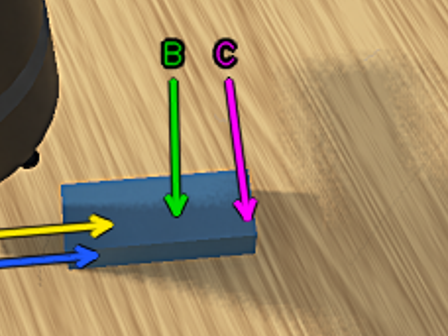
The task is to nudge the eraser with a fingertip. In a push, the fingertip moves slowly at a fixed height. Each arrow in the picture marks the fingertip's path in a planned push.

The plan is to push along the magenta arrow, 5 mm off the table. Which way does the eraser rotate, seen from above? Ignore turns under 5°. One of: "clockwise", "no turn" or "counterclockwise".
clockwise
